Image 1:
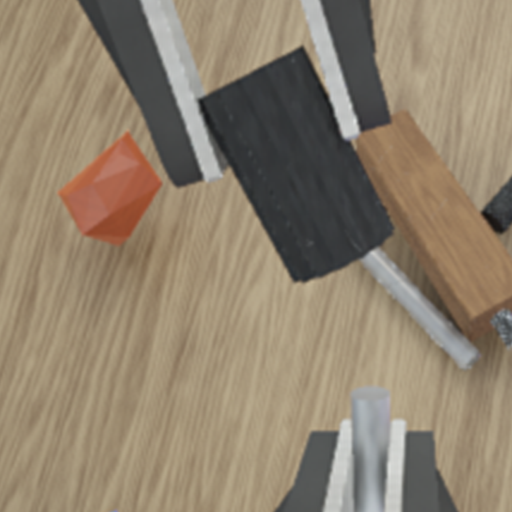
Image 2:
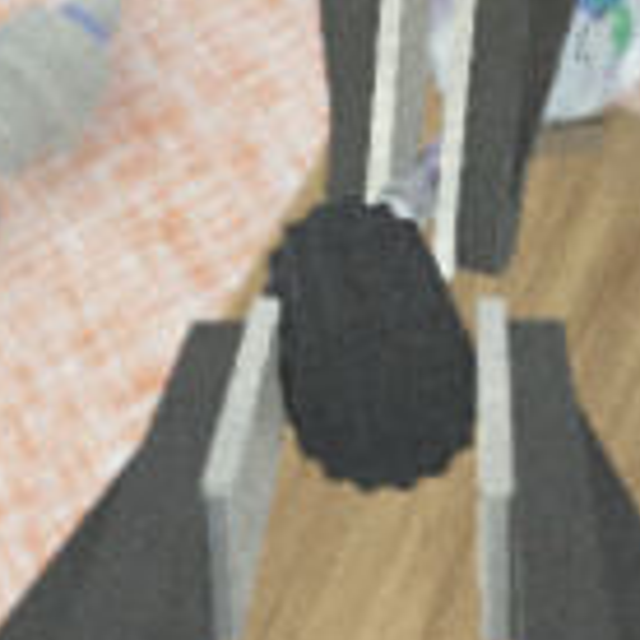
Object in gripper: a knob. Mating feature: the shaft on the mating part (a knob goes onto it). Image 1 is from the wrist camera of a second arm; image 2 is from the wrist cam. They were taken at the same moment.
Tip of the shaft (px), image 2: (388, 223)
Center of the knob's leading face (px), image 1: (343, 254)
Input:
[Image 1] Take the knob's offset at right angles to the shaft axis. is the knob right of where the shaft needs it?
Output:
no
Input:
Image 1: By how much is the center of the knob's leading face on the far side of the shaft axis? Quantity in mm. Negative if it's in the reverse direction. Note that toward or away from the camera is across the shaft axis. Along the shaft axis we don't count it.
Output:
-2
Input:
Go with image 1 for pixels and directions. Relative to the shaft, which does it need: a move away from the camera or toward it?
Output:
away
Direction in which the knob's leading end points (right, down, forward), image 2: [-0.15, -0.31, 0.94]
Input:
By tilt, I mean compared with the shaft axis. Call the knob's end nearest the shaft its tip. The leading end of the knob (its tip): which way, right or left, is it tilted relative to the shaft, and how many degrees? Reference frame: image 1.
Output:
Right, 26°
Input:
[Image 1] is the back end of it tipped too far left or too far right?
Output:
left
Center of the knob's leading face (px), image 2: (349, 278)
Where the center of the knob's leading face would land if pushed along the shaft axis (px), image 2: (420, 206)
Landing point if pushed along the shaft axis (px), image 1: (347, 399)
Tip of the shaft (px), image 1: (370, 393)
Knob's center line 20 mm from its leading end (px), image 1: (263, 101)
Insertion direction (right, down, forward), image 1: [0.00, 0.94, 0.35]
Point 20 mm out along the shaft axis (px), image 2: (310, 300)
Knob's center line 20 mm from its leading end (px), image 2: (381, 381)
